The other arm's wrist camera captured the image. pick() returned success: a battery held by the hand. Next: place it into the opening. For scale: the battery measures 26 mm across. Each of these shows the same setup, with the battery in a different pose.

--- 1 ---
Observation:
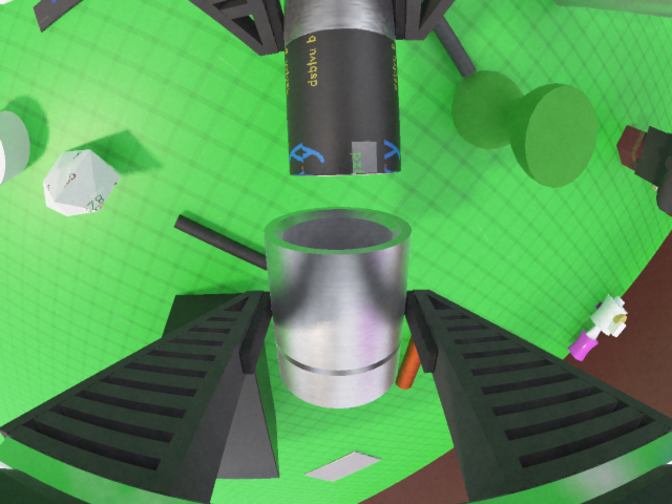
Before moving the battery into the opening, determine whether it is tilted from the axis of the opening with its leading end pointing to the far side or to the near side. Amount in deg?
near side, 6.9°
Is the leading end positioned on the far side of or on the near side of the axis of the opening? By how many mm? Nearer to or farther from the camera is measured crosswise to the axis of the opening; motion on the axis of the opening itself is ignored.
near side, 1.7 mm
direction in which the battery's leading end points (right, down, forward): [0.04, 0.96, 0.27]

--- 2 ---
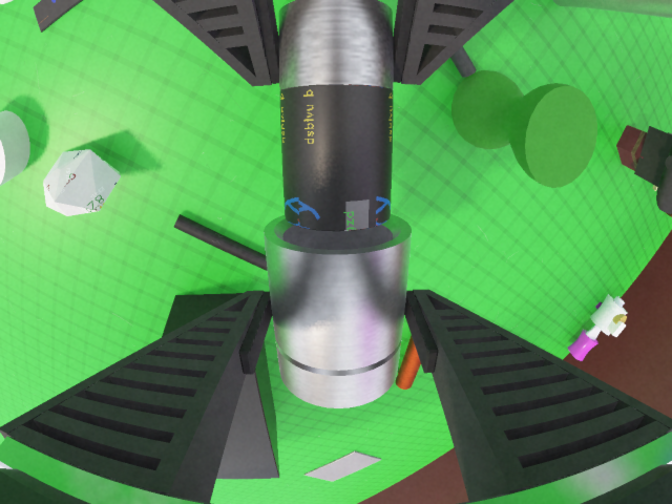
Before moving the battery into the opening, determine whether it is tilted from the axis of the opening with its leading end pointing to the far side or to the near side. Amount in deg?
0.0°
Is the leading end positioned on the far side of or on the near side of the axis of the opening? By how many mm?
0.0 mm
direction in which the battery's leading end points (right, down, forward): [0.01, 0.92, 0.38]

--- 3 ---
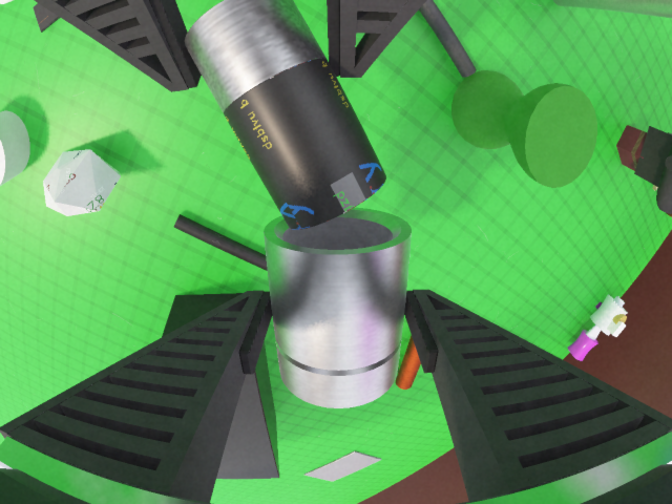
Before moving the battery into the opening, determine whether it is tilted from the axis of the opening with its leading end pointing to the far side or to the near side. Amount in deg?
far side, 1.7°
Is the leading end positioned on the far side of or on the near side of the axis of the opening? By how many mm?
near side, 2.6 mm
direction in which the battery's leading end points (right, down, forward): [0.46, 0.81, 0.37]

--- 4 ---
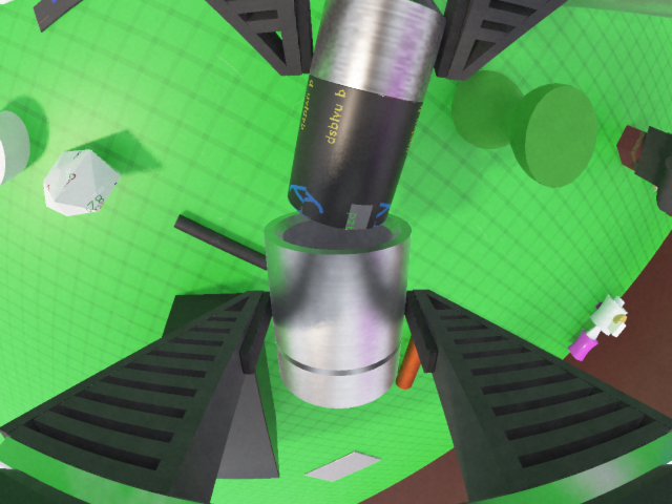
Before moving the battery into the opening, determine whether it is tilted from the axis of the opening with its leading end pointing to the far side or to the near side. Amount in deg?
far side, 12.2°
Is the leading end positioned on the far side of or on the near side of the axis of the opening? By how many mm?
far side, 3.1 mm
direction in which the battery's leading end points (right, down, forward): [-0.21, 0.80, 0.56]

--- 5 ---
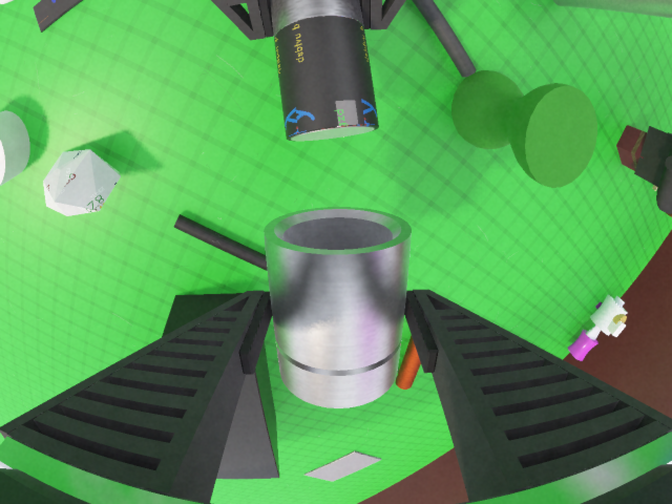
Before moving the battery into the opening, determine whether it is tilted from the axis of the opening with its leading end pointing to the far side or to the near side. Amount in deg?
near side, 9.1°
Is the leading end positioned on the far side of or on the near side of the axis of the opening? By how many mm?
far side, 15.5 mm
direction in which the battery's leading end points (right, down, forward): [0.13, 0.96, 0.23]

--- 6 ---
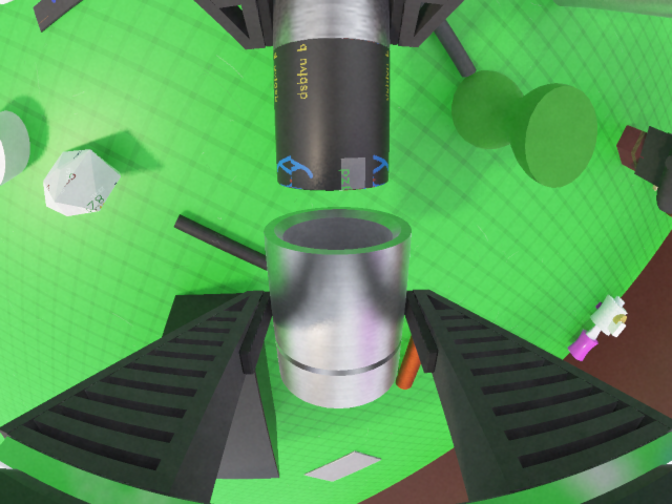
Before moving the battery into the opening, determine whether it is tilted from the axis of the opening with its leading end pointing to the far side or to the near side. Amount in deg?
0.0°
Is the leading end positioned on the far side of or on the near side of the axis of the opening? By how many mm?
near side, 1.8 mm
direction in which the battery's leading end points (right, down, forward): [0.01, 0.92, 0.38]

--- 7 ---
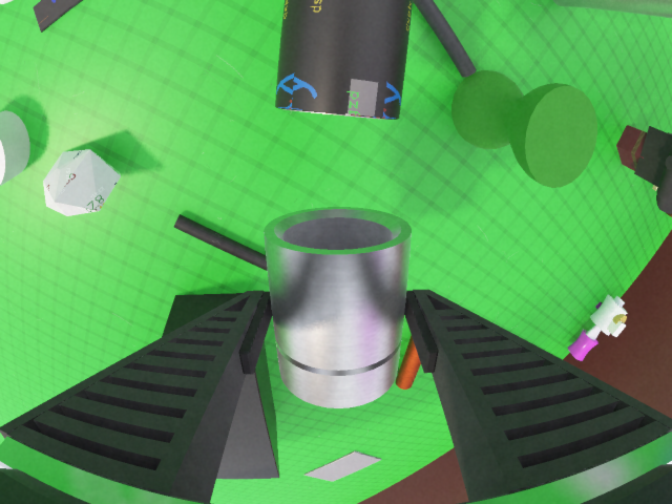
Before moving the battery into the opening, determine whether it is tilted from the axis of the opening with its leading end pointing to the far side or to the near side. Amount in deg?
far side, 3.1°
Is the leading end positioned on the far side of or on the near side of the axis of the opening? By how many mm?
near side, 7.6 mm
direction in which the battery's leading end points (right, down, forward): [-0.10, 0.90, 0.43]

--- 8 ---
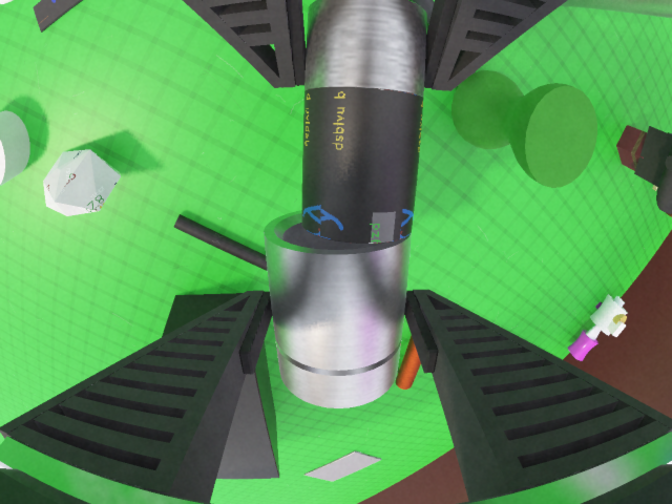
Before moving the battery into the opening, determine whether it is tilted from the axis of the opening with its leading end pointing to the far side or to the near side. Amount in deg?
near side, 0.8°
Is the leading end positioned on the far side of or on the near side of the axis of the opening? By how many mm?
near side, 4.6 mm
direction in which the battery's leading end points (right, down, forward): [-0.04, 0.93, 0.37]
